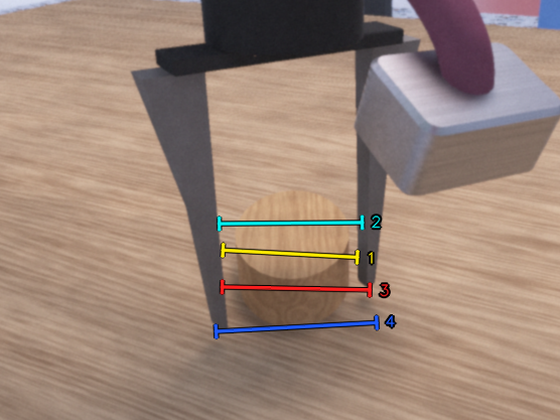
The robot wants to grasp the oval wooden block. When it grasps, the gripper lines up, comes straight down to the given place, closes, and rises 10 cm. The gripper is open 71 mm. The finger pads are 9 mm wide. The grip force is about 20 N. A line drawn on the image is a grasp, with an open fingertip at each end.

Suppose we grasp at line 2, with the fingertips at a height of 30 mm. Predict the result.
The fingers miss it, and close on air.
